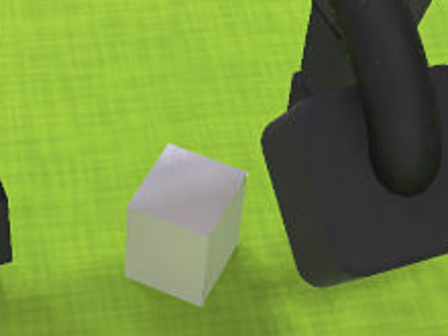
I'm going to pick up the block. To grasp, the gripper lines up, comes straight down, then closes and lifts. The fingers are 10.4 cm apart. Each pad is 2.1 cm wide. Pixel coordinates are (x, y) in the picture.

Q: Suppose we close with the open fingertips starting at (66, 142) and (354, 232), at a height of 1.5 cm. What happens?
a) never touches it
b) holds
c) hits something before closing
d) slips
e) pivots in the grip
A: b
